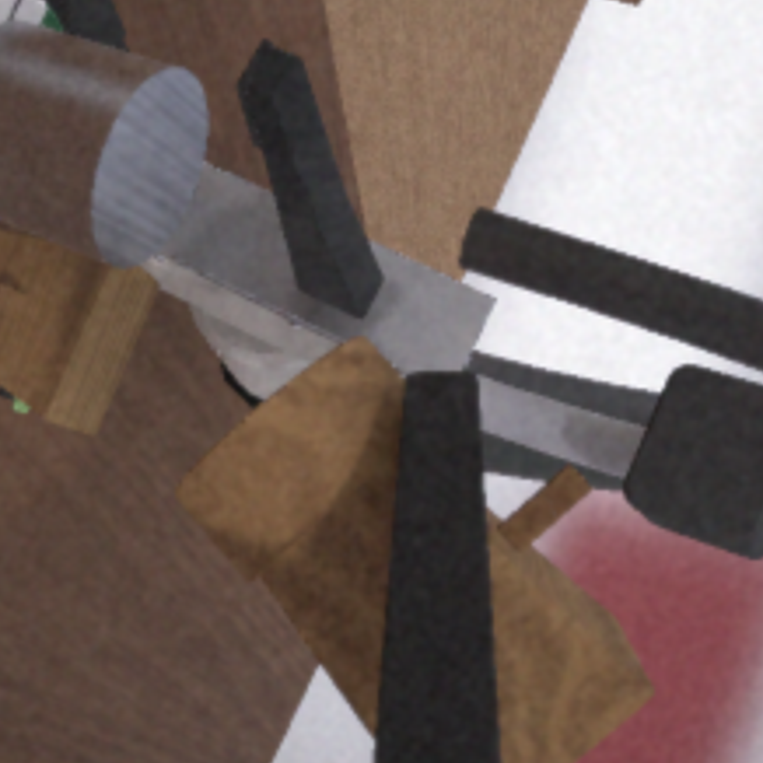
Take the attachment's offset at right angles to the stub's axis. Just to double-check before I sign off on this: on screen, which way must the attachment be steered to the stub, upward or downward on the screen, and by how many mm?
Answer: Upward, 21.1 mm
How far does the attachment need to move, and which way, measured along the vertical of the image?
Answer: 21.1 mm toward the top
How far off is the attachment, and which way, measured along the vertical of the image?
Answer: 21.1 mm toward the bottom
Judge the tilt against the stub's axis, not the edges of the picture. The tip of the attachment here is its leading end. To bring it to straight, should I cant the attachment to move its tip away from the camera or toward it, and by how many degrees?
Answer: Tip away from the camera, 9.2°
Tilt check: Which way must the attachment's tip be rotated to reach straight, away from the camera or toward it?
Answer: The tip must be rotated 9.2° away from the camera.
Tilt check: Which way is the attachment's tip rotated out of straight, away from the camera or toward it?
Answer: The tip is rotated 9.2° toward the camera.
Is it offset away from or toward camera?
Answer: Away
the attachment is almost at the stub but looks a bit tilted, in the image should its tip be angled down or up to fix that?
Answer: its tip should be angled down.
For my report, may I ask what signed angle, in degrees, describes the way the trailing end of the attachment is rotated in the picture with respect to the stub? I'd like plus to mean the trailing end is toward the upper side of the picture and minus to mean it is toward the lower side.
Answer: -28.8°
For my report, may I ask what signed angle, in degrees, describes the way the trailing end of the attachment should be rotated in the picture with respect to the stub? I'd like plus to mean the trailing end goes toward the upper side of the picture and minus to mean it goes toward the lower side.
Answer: +28.8°
